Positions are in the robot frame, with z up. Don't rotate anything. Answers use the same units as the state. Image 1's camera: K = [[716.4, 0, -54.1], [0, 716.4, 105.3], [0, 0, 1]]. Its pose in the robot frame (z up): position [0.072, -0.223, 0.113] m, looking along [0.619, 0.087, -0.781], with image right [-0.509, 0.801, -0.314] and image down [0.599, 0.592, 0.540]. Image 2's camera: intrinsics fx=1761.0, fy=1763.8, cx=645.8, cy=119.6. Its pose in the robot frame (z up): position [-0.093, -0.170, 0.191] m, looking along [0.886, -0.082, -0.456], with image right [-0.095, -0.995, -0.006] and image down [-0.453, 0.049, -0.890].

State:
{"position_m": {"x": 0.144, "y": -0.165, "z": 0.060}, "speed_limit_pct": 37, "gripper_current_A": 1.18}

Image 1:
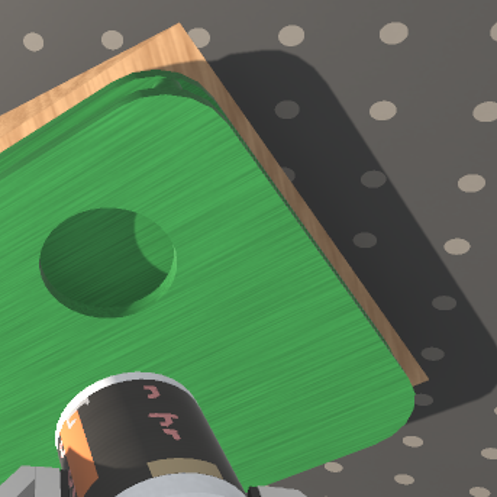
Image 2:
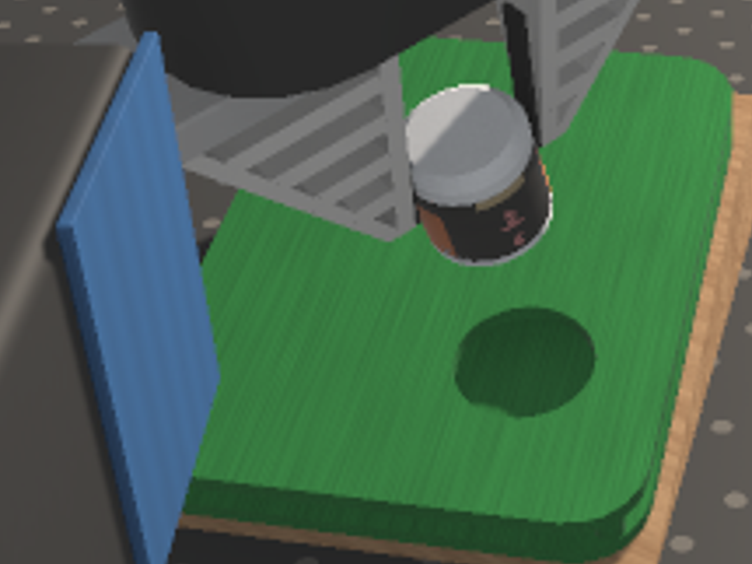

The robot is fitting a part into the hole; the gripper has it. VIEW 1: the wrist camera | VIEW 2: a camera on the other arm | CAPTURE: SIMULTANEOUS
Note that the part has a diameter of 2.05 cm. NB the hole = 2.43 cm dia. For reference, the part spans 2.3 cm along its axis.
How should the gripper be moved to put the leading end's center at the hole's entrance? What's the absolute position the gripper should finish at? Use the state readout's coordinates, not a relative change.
{"x": 0.149, "y": -0.169, "z": 0.029}
